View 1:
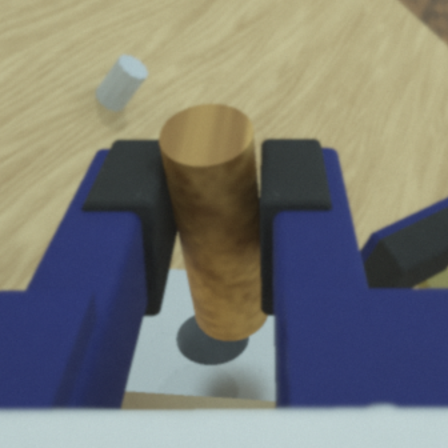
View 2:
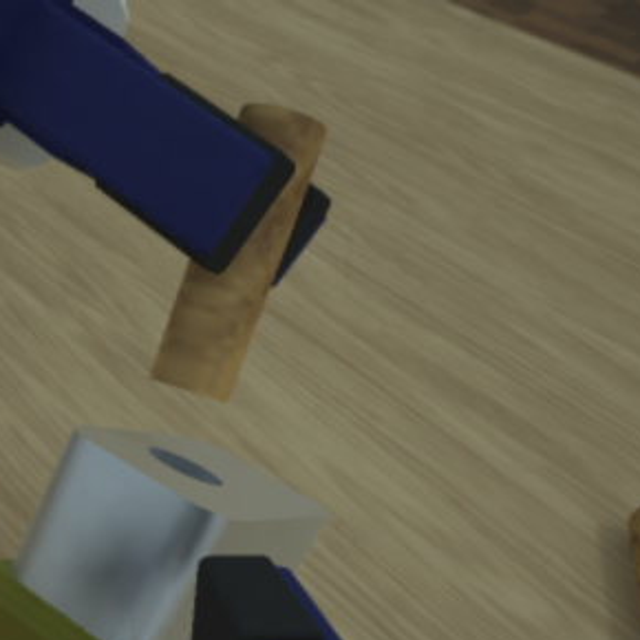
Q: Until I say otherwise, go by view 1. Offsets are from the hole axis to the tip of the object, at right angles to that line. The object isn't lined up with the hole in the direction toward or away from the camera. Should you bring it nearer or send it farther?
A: Farther
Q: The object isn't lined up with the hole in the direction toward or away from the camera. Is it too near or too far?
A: Too near
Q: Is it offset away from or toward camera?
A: Toward
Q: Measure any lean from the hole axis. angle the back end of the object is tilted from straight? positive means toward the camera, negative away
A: +8°
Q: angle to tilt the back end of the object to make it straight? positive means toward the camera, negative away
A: -8°
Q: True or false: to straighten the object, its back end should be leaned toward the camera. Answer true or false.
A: false
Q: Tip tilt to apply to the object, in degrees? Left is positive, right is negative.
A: +4°
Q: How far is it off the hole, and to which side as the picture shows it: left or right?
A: 4 mm to the right
